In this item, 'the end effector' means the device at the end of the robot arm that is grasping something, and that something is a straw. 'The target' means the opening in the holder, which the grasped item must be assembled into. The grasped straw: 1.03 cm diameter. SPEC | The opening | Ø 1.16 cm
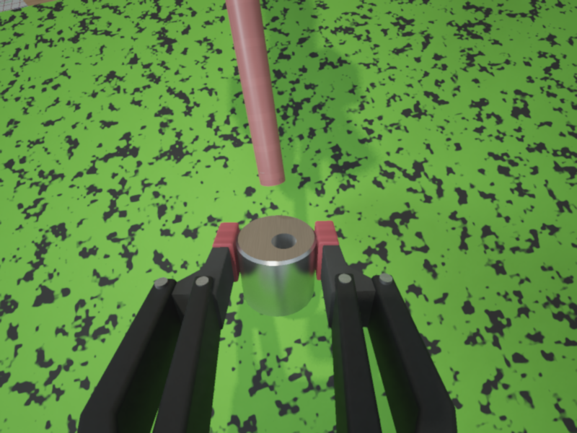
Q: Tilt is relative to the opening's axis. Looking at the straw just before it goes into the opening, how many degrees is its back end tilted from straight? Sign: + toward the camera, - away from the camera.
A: -6°

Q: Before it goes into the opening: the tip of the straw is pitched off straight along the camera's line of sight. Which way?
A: Toward the lens

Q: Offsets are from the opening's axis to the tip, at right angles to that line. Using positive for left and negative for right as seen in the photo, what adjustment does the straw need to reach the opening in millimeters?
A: -3.8 mm

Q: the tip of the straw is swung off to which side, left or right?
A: right
